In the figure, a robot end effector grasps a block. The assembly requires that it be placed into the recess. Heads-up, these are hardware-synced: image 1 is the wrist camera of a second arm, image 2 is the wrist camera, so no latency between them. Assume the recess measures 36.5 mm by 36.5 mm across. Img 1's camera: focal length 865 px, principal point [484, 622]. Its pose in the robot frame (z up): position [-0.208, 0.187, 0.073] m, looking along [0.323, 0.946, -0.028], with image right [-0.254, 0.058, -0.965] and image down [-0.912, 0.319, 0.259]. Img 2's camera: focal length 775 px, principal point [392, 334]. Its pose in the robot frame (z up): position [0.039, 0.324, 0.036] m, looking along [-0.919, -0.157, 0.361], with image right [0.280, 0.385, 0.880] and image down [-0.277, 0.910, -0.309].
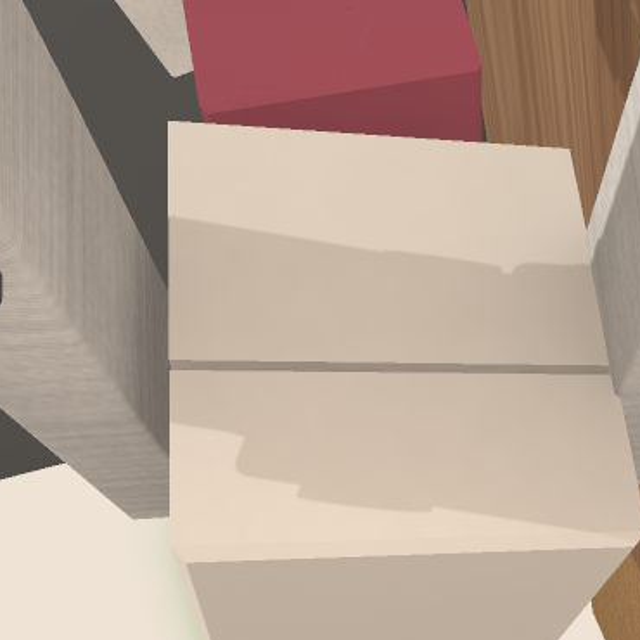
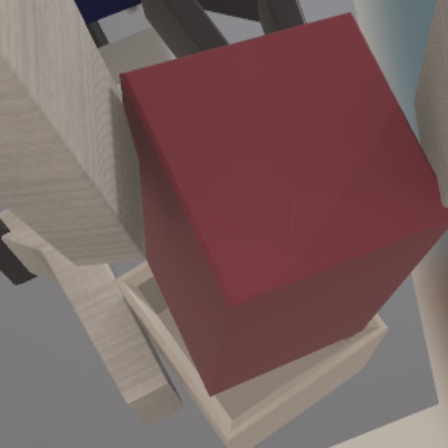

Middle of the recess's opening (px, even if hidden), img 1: [366, 275]
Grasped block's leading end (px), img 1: [361, 202]
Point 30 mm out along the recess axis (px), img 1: [349, 104]
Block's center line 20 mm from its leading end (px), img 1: [336, 97]
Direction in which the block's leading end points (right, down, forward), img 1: [0.23, 0.91, -0.33]
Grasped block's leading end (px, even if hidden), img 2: [252, 290]
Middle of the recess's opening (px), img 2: [253, 304]
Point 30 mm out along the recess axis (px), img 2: [252, 260]
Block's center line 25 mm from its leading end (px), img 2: [265, 246]
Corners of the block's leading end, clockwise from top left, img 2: [144, 248], [290, 196], [356, 330], [211, 393]
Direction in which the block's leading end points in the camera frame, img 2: [-0.26, 0.26, 0.93]
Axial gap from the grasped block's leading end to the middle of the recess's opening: 13 mm
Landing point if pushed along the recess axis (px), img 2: [253, 307]
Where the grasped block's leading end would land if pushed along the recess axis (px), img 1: [368, 277]

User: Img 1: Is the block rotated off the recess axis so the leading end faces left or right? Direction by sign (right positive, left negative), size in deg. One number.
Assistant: 5.9

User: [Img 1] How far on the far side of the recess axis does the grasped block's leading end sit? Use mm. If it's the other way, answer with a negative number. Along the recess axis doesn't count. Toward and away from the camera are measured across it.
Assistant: 0

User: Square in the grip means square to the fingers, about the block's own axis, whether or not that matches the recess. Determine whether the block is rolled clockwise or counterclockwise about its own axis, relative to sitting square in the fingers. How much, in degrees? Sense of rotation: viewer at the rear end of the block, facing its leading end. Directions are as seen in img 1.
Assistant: 18.9° counterclockwise

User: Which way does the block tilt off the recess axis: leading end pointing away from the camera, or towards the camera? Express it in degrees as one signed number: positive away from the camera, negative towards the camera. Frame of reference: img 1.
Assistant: -1.3

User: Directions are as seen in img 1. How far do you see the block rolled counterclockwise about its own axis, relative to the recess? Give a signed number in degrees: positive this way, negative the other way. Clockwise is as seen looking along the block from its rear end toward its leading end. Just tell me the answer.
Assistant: -10.3

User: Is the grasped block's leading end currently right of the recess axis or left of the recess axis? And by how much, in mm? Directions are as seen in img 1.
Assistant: 0 mm

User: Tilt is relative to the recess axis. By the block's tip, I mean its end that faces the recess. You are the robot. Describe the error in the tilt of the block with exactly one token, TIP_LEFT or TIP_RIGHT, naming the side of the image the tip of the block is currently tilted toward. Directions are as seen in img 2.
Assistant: TIP_LEFT

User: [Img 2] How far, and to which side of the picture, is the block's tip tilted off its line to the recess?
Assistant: 5.9° to the left
